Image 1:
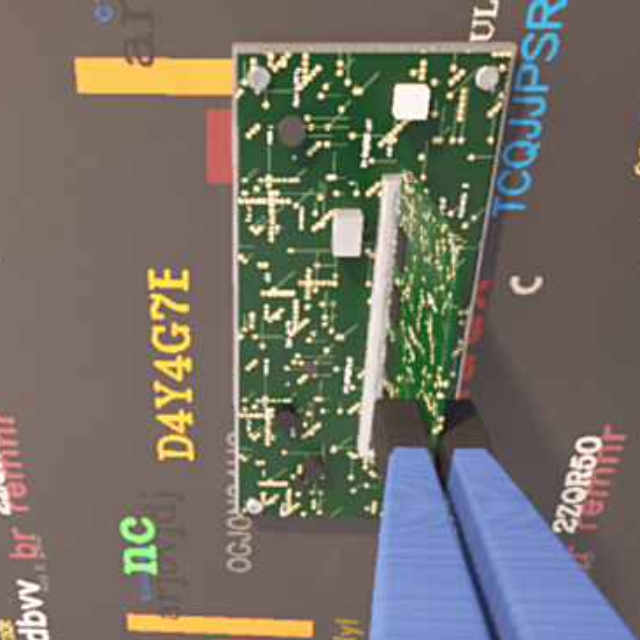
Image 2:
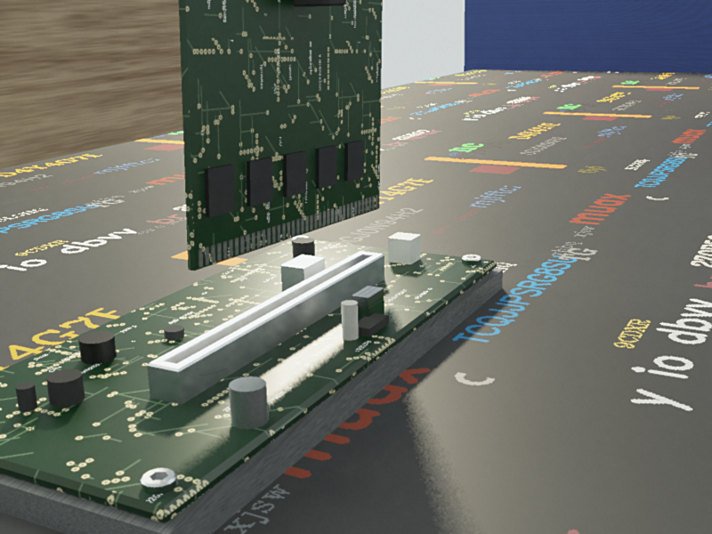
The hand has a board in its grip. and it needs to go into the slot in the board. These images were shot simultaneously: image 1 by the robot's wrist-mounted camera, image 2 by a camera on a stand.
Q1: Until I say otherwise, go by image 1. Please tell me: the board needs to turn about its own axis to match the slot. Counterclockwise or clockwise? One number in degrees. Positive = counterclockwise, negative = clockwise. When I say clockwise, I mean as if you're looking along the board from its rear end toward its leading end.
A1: 0
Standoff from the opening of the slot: 12.6 mm
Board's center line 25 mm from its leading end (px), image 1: (402, 363)
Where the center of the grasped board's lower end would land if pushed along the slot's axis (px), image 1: (383, 303)
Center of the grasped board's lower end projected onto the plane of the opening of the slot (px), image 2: (301, 287)
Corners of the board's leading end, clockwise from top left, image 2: (193, 268), (371, 209), (376, 210), (200, 269)
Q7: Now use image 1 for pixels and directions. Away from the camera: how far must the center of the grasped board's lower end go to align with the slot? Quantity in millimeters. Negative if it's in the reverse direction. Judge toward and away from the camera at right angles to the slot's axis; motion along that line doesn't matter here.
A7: 9.3
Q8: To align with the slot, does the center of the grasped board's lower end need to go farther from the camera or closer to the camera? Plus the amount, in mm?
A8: 9.3 mm farther
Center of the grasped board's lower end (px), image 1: (388, 323)
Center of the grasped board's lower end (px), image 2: (299, 234)
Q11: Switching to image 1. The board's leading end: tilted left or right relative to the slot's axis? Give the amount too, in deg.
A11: 2° left
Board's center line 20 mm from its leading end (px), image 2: (298, 147)
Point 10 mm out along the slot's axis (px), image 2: (283, 256)
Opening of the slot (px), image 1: (385, 333)
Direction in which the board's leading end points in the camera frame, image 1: [0.04, -0.48, 0.87]
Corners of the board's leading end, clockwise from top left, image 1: (399, 175), (406, 175), (379, 447), (373, 447)
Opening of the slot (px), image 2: (285, 299)
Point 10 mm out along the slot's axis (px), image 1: (389, 350)
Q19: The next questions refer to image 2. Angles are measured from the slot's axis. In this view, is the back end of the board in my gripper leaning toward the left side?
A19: No
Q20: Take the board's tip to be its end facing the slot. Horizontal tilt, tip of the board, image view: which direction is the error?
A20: Left
